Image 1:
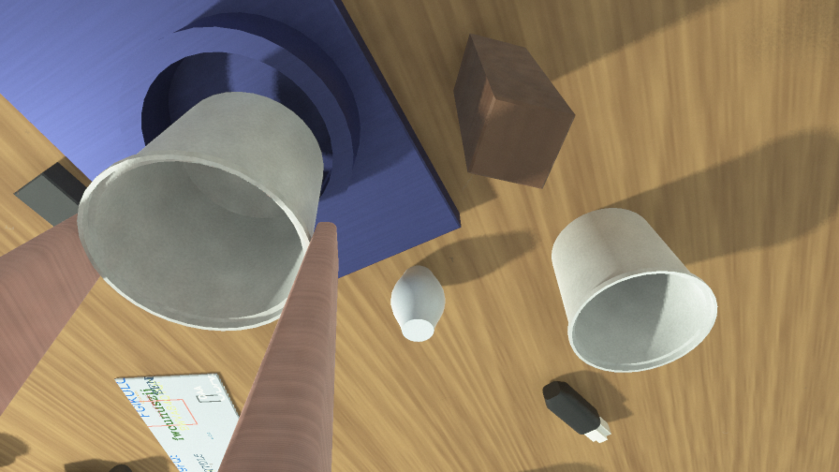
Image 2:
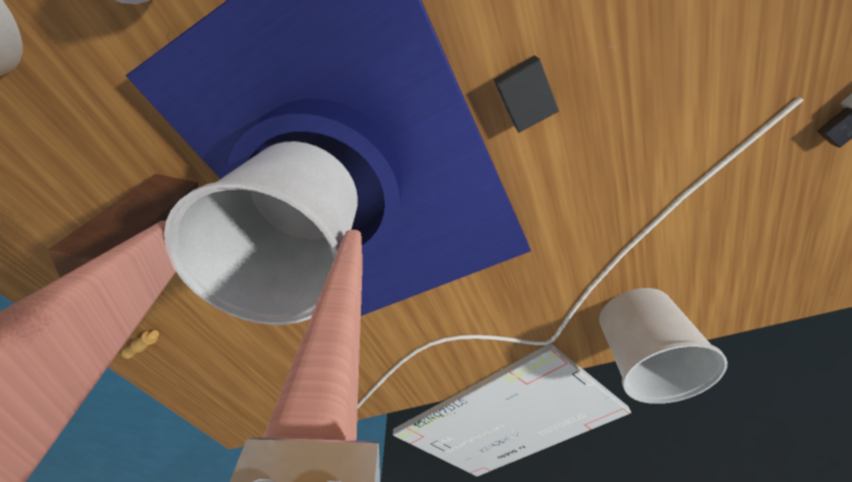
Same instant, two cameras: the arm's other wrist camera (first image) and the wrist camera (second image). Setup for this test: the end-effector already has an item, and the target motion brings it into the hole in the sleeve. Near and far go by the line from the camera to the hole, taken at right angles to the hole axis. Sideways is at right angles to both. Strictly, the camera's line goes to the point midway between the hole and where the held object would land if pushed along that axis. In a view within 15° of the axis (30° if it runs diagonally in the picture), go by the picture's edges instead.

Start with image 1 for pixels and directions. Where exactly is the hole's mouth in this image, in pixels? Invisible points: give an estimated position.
(239, 148)
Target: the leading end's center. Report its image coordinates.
(252, 161)
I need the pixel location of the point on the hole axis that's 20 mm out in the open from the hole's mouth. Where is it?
(215, 180)
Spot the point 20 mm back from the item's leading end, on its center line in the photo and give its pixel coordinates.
(232, 196)
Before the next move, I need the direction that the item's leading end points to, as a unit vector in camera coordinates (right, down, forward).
[-0.02, -0.60, 0.80]
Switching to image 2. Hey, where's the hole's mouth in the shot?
(315, 200)
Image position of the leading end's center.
(303, 194)
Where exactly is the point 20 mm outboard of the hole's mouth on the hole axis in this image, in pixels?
(301, 227)
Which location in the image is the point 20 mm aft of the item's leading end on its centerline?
(285, 220)
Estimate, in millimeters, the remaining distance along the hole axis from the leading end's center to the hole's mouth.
1.5 mm
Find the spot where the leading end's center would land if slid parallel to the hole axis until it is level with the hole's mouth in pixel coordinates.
(304, 193)
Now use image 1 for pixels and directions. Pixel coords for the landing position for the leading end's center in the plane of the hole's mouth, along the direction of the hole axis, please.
(253, 158)
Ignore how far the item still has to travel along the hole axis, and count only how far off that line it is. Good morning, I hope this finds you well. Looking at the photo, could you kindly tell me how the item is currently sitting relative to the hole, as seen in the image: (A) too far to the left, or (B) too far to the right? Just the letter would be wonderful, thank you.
B
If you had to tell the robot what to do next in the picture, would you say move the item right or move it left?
I'd say move it left.
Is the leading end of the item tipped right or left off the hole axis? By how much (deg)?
2° left
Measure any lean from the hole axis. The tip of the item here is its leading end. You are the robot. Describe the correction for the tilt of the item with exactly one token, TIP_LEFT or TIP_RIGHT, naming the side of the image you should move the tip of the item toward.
TIP_RIGHT
